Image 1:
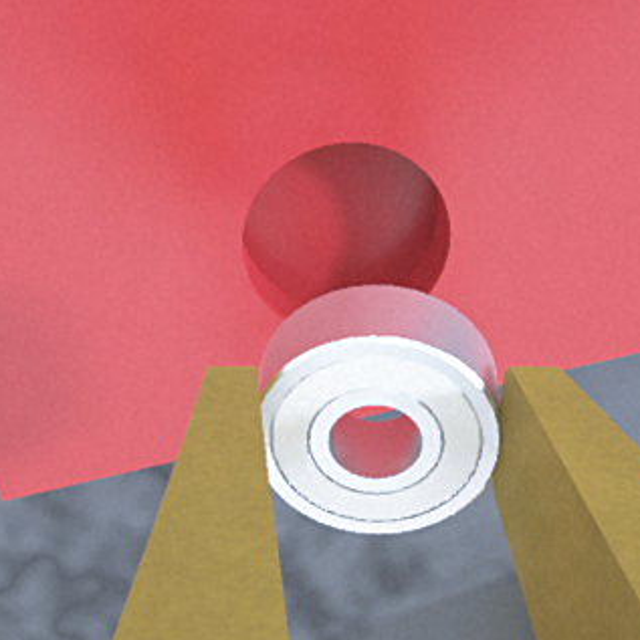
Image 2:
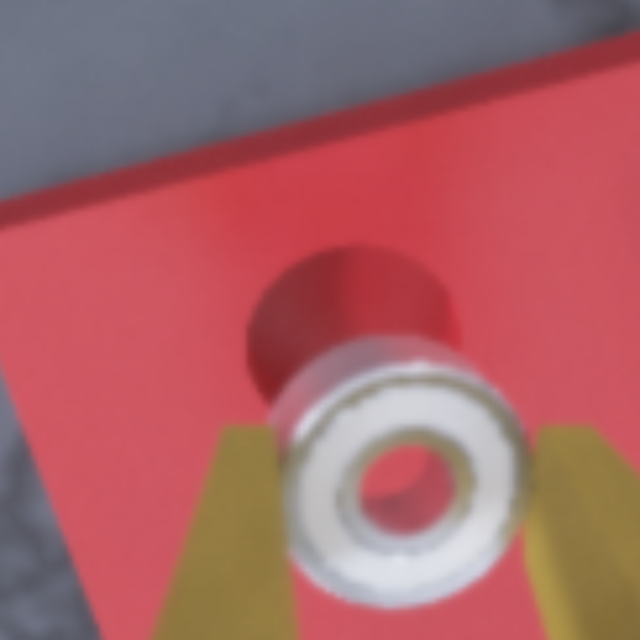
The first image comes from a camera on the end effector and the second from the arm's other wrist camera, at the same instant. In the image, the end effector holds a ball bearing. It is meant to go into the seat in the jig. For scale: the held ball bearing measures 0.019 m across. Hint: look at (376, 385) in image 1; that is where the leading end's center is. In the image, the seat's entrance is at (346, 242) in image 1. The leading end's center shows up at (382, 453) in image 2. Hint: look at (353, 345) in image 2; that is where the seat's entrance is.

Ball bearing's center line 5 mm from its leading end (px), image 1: (375, 423)
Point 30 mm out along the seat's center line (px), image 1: (387, 395)
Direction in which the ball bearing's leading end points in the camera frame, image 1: [0.12, -0.57, 0.81]
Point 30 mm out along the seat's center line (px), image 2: (390, 523)
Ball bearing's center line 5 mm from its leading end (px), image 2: (399, 479)
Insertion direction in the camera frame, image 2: [0.00, -0.48, 0.87]
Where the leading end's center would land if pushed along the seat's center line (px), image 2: (353, 321)
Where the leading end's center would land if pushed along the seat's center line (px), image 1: (345, 266)
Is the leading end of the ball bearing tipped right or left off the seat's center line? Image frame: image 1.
Right
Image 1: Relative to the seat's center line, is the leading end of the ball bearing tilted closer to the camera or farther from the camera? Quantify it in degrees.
Closer, 5.2 degrees
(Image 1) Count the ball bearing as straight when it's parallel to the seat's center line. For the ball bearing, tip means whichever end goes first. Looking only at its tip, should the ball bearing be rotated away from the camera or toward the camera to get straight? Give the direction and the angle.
Away from the camera, 5.2°
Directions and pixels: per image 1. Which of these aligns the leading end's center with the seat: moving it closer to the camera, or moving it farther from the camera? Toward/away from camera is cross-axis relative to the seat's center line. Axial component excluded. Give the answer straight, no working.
Closer
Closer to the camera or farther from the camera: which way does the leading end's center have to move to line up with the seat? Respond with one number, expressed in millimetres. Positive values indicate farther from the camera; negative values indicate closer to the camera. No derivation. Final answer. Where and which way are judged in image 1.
-2.4
